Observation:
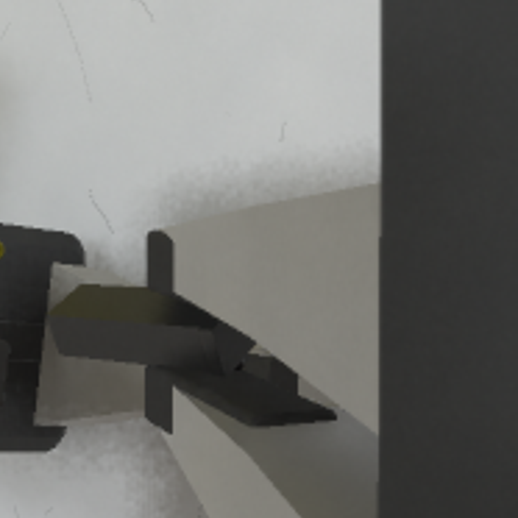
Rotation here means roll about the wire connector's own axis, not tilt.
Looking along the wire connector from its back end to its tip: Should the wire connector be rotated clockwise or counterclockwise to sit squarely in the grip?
clockwise

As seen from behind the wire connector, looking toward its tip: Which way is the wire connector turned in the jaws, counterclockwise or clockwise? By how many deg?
25° counterclockwise

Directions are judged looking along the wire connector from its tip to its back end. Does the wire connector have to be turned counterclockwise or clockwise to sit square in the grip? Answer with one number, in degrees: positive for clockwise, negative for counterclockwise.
-25

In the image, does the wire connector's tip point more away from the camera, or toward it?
away

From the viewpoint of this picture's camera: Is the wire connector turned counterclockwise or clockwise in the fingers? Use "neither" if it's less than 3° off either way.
counterclockwise
